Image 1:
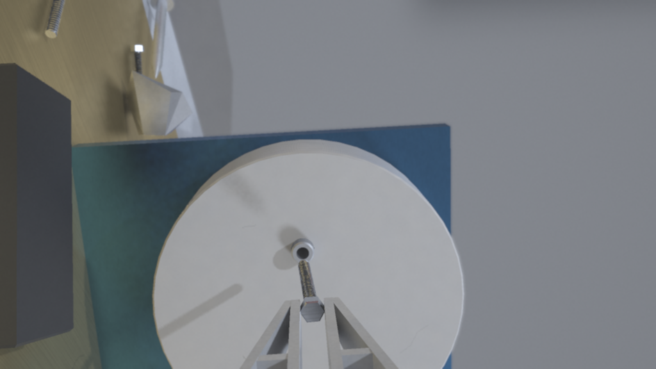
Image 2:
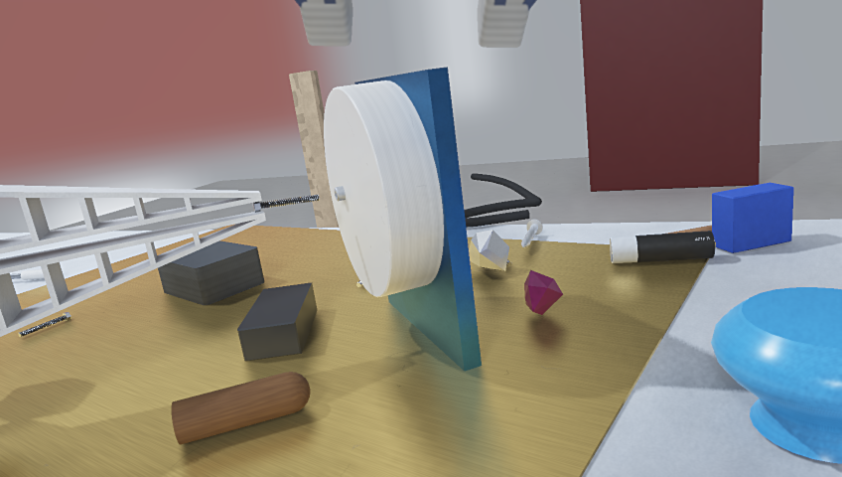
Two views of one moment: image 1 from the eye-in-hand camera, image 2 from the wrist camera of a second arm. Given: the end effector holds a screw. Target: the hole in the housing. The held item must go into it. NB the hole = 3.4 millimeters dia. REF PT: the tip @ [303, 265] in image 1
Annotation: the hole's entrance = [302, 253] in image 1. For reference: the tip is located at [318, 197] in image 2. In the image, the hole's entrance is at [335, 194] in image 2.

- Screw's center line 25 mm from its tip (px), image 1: [312, 307]
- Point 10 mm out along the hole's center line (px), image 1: [303, 266]
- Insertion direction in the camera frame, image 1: [-0.05, -0.22, 0.97]
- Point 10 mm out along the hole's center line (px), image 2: [313, 198]
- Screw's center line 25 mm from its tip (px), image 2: [258, 205]
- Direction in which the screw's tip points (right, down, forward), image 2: [0.92, -0.16, 0.36]
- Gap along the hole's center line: 8 mm
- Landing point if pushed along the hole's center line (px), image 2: [336, 194]
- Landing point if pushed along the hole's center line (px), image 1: [303, 254]
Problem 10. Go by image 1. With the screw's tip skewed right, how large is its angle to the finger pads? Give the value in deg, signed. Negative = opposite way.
-3
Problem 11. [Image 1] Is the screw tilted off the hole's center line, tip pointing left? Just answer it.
Yes
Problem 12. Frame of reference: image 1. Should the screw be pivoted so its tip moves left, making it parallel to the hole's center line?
No
